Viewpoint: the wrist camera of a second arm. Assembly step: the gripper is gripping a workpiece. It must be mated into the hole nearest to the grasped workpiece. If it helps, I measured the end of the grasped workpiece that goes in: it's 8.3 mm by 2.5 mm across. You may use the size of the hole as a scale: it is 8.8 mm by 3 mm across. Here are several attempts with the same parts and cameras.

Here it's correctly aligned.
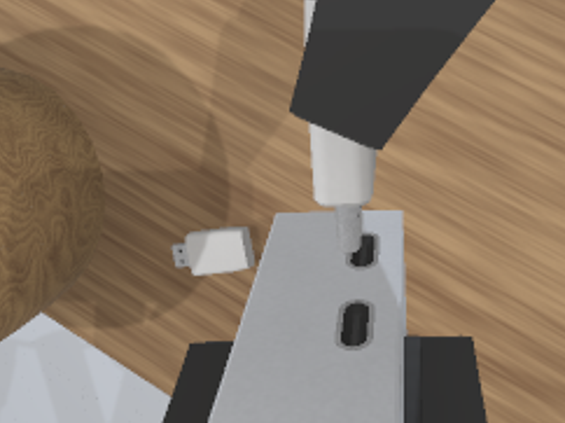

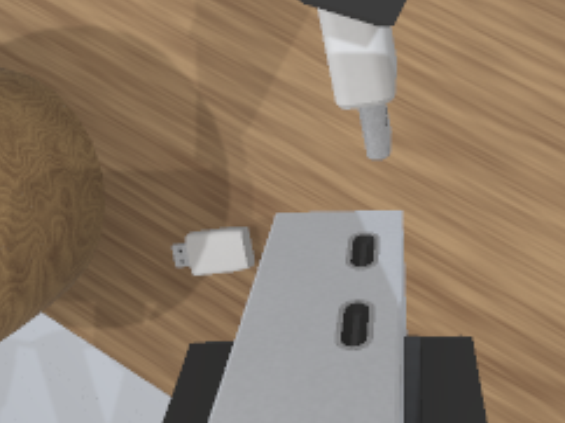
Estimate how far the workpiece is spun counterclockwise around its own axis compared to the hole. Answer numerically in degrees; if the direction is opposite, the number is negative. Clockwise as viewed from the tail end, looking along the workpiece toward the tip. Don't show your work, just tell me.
0
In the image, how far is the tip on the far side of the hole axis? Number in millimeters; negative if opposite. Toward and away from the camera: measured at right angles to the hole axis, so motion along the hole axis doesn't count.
-0.3
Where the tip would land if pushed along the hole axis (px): (387, 323)
